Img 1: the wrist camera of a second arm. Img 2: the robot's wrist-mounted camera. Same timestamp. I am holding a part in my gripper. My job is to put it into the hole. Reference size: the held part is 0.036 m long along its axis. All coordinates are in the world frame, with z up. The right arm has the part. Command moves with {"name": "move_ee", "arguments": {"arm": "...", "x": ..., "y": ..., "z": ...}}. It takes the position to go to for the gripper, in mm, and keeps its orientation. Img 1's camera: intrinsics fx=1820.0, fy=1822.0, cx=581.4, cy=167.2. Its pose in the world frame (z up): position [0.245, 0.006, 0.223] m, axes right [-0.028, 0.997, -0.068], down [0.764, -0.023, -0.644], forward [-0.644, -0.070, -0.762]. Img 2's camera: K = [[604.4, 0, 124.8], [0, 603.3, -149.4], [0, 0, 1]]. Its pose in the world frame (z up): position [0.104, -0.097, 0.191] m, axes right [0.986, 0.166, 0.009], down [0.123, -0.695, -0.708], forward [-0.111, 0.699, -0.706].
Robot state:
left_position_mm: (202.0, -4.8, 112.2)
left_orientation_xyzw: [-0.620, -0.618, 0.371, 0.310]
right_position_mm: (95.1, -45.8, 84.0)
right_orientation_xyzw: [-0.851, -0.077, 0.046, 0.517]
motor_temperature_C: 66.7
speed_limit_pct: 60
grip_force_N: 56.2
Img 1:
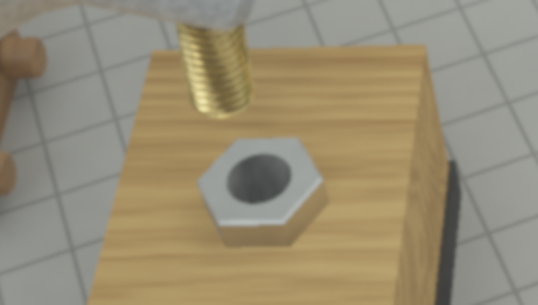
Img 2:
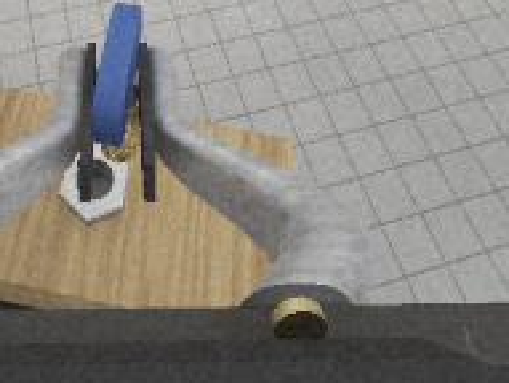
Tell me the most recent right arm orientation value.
[-0.851, -0.077, 0.046, 0.517]
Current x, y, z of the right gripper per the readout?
(95.1, -45.8, 84.0)
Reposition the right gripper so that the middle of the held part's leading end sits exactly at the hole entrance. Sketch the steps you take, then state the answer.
Now at (95.1, -45.8, 84.0)
Move by (-5.4, -0.8, -22.1)
x: 95.1 - 5.4 = 89.7
y: -45.8 - 0.8 = -46.6
z: 84.0 - 22.1 = 61.9
Final answer: {"name": "move_ee", "arguments": {"arm": "right", "x": 89.7, "y": -46.6, "z": 61.9}}
